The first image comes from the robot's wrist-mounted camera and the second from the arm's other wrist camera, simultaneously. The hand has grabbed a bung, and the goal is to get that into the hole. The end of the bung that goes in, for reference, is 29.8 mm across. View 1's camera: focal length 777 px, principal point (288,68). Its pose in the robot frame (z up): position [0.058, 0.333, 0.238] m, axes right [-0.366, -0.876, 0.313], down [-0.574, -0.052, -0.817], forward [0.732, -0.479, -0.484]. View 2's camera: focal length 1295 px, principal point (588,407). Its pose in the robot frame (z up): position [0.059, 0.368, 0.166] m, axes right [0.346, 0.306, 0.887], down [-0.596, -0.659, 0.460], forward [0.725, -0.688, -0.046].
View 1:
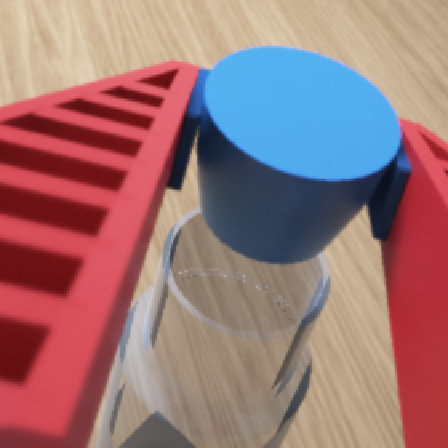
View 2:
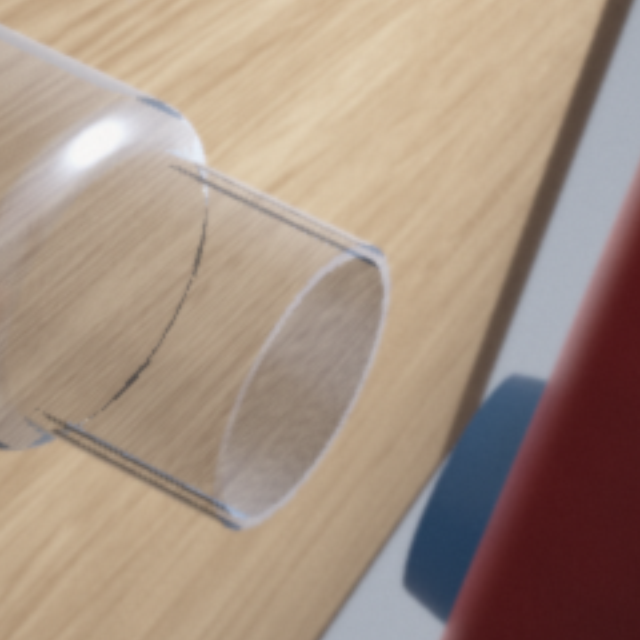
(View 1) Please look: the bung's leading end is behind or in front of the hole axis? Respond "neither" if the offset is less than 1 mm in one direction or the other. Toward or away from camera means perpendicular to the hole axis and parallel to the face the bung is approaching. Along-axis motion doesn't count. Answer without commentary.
In front

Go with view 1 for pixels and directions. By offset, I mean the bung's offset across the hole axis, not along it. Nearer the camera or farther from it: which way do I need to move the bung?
Farther from it.

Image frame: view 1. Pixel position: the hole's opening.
(248,263)

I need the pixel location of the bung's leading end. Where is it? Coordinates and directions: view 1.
(268,208)

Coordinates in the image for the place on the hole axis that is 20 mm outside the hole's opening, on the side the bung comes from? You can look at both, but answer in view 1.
(273,191)

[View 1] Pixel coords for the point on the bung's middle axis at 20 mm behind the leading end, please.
(299,121)

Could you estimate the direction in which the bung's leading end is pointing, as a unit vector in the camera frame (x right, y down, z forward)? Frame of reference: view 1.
[-0.26, 0.79, 0.56]

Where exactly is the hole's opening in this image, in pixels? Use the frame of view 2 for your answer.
(308,388)

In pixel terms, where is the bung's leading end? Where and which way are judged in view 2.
(465,482)

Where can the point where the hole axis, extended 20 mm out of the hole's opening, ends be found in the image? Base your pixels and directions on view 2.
(475,472)

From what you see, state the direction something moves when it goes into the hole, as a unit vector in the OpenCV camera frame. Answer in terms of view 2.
[-0.89, -0.43, 0.14]

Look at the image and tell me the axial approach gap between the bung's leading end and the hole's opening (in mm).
20.5 mm

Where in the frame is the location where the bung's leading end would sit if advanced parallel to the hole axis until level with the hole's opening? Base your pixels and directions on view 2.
(288,393)

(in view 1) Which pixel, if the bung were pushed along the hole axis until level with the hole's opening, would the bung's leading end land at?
(242,283)

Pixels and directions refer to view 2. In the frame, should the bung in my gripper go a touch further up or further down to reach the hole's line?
up

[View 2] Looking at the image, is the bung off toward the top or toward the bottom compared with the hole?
It's off toward the bottom of the image.
